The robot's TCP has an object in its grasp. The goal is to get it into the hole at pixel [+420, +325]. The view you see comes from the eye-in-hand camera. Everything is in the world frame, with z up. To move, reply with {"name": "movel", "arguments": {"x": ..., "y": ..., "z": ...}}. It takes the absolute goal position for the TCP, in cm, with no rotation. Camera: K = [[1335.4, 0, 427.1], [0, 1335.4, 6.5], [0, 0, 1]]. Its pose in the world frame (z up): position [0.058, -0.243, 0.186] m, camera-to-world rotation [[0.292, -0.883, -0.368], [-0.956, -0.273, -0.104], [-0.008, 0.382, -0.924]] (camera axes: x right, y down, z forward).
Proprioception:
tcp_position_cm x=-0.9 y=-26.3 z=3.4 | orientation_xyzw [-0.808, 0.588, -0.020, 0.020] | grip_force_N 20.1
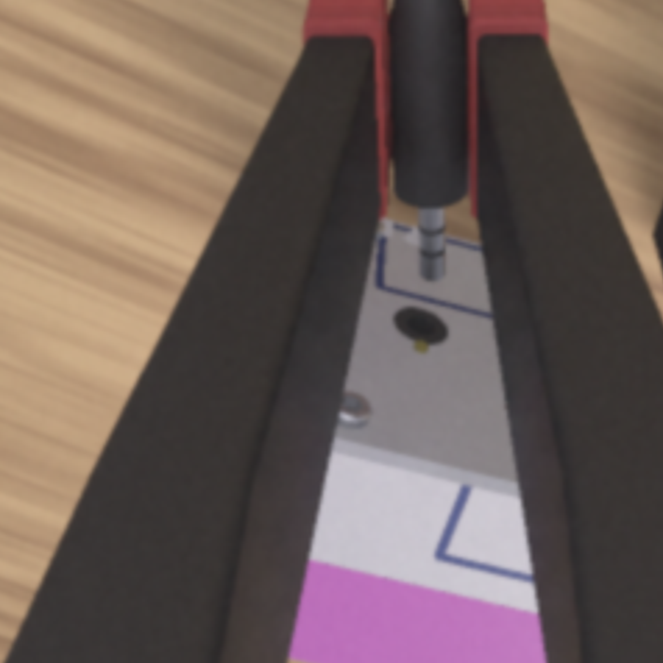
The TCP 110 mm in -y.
{"name": "movel", "arguments": {"x": -0.9, "y": -37.3, "z": 3.4}}
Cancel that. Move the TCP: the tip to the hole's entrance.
{"name": "movel", "arguments": {"x": -1.2, "y": -26.2, "z": 4.2}}
